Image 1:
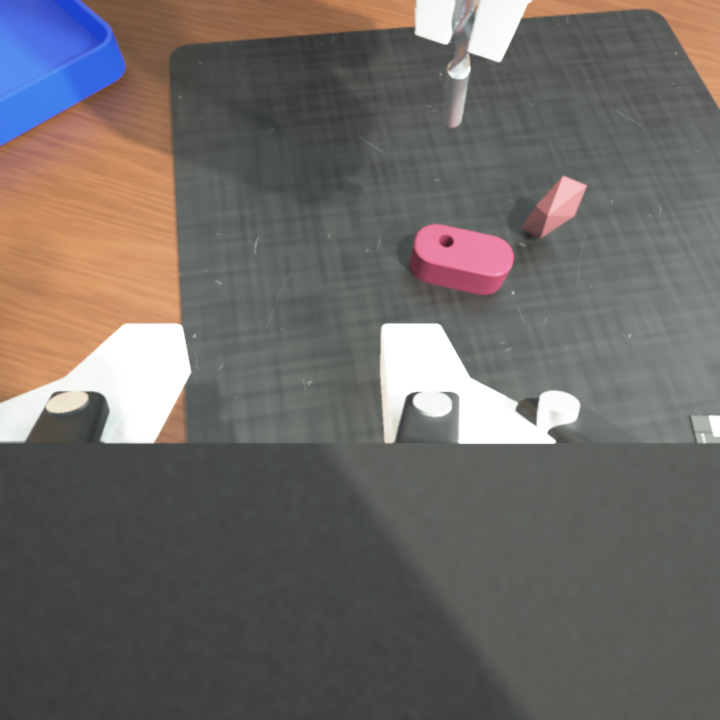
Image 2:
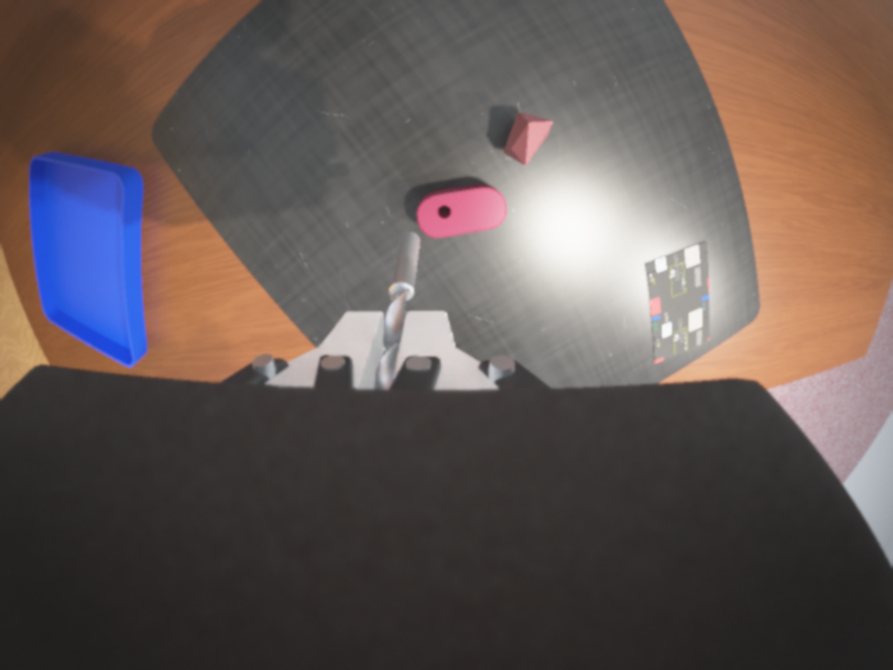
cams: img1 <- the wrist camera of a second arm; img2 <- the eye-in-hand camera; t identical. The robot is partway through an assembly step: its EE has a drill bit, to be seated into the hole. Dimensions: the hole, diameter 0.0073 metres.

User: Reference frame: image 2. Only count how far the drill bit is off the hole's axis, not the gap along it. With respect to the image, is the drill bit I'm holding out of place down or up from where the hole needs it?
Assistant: up
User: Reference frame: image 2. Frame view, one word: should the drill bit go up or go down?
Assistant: down
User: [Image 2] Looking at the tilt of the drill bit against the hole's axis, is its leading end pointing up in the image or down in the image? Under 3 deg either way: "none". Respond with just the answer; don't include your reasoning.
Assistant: Up
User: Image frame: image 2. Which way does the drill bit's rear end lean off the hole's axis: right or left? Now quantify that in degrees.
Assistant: 0.4 deg left
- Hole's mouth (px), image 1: [446, 241]
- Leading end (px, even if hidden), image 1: [451, 119]
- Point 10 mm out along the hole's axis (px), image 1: [450, 227]
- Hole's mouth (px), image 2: [444, 212]
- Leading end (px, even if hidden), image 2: [409, 239]
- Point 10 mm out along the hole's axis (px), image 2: [444, 215]
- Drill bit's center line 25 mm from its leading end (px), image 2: [402, 285]
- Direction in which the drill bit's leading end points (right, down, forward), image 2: [0.01, -0.74, 0.67]
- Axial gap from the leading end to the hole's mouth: 63.6 mm
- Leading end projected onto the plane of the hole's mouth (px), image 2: [421, 207]
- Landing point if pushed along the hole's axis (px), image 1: [425, 228]
